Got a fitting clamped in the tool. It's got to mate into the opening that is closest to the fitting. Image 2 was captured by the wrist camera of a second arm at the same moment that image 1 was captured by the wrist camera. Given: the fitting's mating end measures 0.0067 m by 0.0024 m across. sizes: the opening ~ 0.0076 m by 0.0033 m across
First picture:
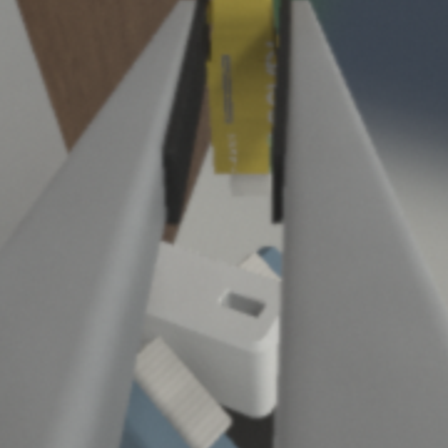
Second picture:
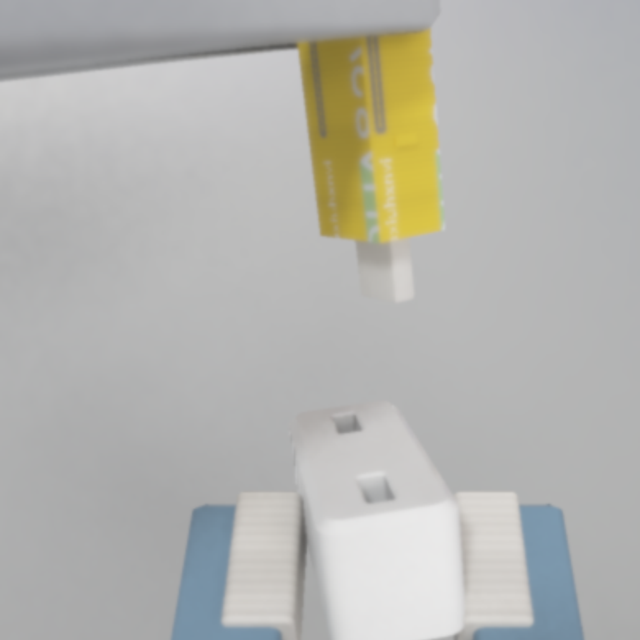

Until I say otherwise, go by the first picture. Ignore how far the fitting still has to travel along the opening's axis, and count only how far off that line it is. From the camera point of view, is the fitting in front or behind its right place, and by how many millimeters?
Behind, 2.5 mm

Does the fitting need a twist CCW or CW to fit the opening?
It needs a 24° twist CW.

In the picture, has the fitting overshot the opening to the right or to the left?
It has overshot to the right.
